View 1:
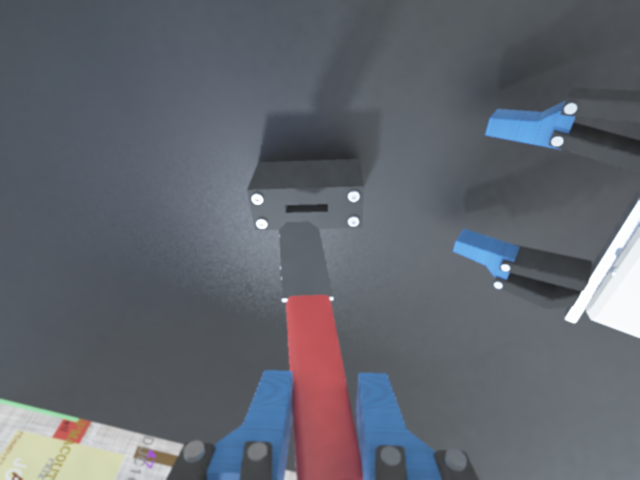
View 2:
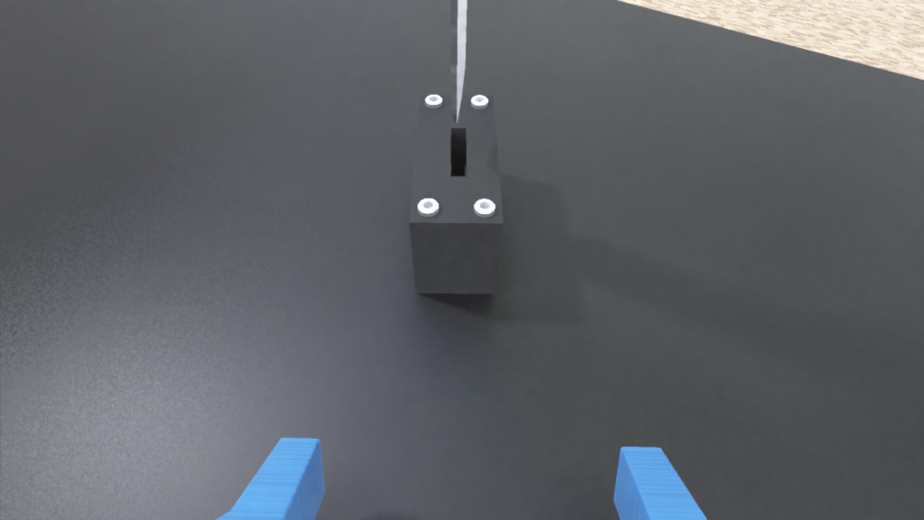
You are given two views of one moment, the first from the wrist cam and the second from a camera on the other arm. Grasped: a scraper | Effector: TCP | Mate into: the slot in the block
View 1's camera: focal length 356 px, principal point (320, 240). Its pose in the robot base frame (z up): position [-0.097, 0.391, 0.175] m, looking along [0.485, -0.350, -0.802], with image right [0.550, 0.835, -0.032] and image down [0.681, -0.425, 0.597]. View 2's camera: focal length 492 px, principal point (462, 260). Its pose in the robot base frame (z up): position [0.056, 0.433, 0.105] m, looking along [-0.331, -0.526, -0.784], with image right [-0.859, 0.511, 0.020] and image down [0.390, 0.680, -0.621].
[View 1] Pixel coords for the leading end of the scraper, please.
(298, 222)

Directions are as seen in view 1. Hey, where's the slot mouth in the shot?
(306, 208)

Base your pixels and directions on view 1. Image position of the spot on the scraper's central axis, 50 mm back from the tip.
(306, 284)

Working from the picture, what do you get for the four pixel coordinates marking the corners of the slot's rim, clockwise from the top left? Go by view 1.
(284, 205), (327, 203), (328, 211), (285, 212)

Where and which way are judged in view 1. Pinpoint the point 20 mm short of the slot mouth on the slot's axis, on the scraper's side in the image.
(304, 227)

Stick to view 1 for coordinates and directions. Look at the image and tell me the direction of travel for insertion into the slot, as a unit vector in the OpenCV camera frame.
[0.03, -0.60, 0.80]

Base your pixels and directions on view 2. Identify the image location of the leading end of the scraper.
(458, 109)

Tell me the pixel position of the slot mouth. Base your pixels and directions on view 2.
(458, 151)

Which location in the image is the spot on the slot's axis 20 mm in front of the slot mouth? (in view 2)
(459, 99)

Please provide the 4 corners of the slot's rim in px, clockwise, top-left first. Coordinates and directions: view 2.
(450, 128), (466, 128), (466, 176), (450, 176)

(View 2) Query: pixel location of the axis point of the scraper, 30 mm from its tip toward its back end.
(459, 24)

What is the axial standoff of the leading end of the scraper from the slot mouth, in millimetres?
14.0 mm

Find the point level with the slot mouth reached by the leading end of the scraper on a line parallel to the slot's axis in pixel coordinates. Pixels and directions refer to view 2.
(457, 144)

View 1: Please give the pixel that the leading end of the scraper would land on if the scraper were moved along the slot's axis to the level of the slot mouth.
(300, 209)

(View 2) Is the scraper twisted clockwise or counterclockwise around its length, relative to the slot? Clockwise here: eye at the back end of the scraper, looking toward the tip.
clockwise

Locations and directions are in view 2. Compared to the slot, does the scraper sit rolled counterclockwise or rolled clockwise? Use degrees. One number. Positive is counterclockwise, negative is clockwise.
-7

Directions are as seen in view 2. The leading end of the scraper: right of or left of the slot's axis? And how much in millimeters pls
left, 0.3 mm

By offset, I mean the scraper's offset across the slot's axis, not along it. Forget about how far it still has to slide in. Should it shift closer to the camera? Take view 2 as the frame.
Yes

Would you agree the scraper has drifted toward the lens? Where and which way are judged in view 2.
No

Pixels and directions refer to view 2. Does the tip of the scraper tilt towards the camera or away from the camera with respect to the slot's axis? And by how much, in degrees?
away, 9°

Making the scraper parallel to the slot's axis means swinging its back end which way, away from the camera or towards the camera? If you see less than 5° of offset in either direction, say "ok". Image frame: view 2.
away

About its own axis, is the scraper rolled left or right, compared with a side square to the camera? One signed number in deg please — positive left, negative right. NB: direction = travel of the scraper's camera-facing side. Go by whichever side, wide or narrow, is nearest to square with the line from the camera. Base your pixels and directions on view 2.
7

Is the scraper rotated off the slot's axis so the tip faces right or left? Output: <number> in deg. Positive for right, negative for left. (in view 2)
0

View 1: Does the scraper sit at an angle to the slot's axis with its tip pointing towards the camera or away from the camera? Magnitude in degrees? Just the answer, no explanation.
away, 1°
